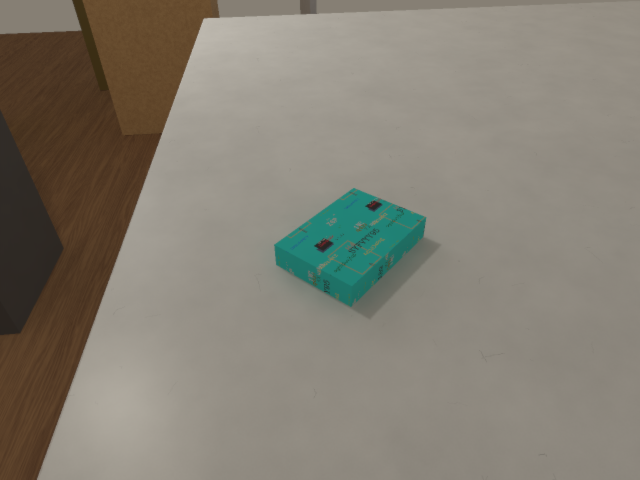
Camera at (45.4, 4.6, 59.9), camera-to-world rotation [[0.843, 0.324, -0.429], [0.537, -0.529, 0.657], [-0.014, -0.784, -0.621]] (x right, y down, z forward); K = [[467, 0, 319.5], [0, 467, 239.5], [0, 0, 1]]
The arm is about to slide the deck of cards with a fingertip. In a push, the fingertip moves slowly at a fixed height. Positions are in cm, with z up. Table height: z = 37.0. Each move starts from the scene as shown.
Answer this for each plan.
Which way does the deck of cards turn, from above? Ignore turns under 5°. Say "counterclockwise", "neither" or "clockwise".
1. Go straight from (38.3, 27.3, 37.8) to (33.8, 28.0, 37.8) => clockwise
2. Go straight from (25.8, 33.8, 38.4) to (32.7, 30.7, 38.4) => clockwise
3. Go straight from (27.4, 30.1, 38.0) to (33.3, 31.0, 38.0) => clockwise
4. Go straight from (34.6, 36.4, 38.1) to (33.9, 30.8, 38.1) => clockwise
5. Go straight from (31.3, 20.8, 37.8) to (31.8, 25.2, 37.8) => neither
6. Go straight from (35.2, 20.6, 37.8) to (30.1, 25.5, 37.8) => clockwise
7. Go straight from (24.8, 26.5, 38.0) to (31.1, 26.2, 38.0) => counterclockwise
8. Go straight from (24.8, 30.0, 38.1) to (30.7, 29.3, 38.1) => neither
